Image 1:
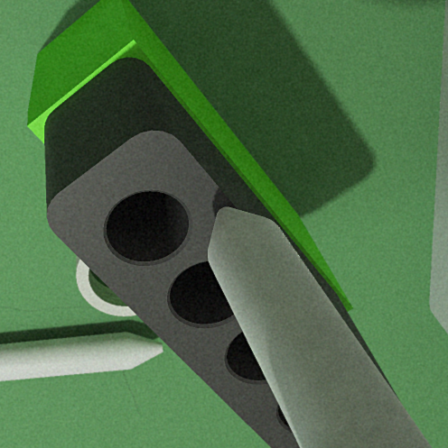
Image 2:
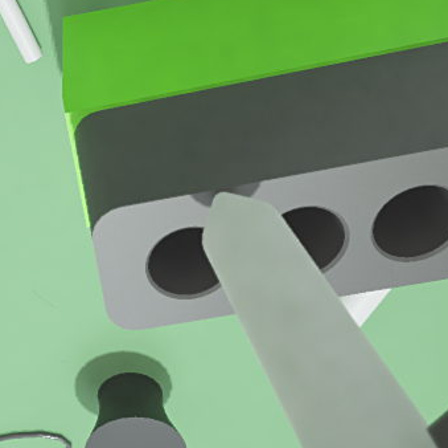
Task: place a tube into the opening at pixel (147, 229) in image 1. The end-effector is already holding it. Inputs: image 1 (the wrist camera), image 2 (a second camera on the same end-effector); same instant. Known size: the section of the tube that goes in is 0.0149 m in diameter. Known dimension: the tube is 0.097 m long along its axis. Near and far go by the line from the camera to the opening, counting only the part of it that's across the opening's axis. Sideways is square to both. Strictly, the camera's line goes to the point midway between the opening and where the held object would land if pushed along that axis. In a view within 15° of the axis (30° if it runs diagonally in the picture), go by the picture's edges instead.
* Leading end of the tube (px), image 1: (225, 214)
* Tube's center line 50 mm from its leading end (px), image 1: (321, 378)
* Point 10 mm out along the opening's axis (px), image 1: (154, 255)
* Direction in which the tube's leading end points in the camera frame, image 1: [-0.07, -0.51, 0.86]
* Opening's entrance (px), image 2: (190, 264)
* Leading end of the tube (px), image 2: (222, 200)
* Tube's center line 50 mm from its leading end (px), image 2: (320, 365)
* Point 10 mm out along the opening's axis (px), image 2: (201, 294)
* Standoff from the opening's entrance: 0.3 mm
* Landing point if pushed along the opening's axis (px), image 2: (222, 199)
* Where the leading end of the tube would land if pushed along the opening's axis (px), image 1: (225, 213)
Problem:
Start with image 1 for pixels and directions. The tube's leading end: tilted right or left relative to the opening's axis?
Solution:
Left
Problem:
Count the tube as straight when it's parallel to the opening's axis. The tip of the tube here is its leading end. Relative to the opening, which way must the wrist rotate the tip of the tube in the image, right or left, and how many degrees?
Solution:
Right, 3.8 degrees
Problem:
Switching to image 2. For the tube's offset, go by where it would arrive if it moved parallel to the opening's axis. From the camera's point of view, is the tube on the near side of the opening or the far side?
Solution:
The near side.
